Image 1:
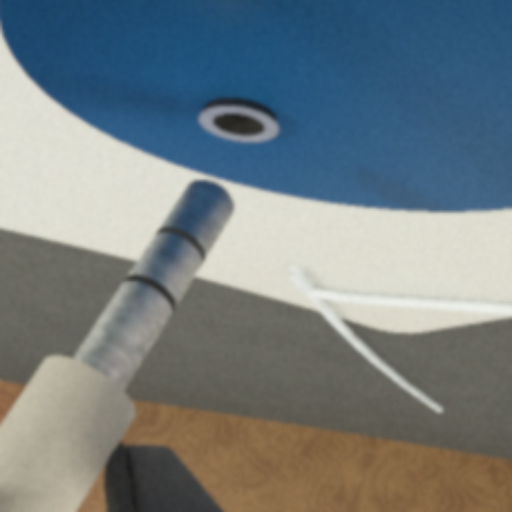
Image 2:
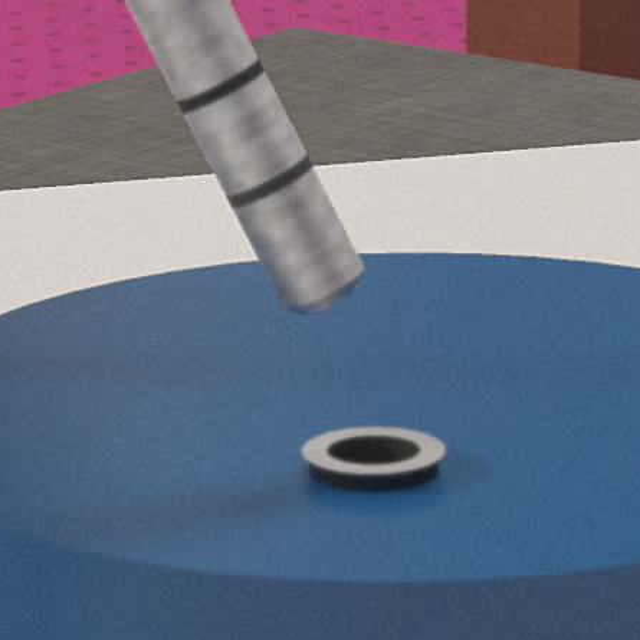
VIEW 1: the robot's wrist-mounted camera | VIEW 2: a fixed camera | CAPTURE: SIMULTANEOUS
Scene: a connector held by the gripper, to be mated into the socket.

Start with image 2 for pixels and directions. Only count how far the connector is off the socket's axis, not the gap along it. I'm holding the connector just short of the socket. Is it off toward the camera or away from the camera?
It's off away from the camera.

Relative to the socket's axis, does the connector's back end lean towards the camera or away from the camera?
away

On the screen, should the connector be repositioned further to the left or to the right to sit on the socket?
It should be repositioned further to the right.

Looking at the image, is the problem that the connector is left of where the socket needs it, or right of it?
It's left of it.

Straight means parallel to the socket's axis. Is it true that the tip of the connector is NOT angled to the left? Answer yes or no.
yes
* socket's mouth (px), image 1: (238, 124)
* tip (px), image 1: (214, 193)
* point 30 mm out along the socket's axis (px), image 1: (204, 353)
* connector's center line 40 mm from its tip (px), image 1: (38, 467)
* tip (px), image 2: (329, 299)
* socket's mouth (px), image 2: (373, 450)
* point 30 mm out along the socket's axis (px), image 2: (370, 34)
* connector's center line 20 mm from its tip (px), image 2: (200, 46)
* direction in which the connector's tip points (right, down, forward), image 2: [0.47, 0.86, 0.19]
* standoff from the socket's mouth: 10.9 mm
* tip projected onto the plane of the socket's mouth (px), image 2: (331, 446)
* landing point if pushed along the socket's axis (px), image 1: (225, 113)
